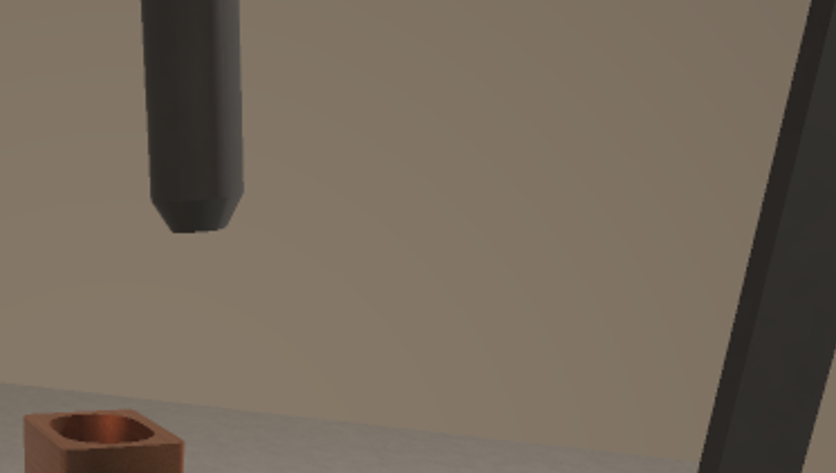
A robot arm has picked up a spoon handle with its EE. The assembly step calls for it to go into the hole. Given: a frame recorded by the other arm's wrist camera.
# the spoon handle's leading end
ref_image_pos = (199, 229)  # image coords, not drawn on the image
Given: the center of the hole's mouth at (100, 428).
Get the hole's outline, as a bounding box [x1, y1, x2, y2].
[48, 414, 154, 443]
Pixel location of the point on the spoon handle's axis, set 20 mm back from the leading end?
(193, 60)
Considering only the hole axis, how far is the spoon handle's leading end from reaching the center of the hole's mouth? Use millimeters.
25 mm
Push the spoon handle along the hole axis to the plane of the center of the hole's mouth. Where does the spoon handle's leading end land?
(193, 423)
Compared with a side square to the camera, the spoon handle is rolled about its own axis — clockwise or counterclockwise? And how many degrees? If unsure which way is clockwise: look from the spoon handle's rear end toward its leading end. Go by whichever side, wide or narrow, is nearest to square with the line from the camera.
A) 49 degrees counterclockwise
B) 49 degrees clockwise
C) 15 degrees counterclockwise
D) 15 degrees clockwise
D
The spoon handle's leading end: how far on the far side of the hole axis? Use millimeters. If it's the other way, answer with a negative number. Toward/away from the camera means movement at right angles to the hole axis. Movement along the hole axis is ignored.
4
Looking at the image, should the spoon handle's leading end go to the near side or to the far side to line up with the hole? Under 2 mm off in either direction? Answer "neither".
near side
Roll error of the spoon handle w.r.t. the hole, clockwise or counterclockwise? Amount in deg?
clockwise, 36 degrees
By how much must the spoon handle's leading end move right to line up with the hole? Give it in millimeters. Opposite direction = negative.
-12
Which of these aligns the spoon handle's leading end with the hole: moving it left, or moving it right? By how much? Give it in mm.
left, 12 mm
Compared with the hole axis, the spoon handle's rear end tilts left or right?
left
